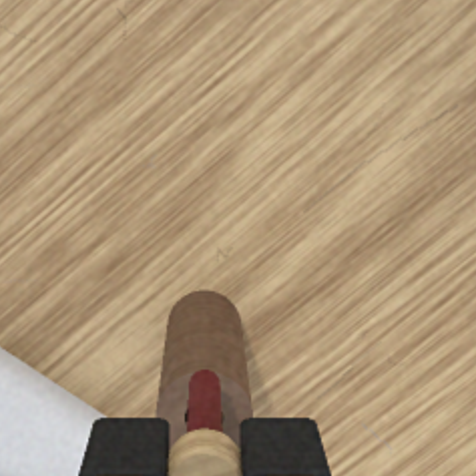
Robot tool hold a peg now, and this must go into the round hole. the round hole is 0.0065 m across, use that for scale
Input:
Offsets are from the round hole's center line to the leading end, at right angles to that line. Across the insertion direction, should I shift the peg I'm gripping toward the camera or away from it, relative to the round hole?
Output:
I should shift it away from the camera.
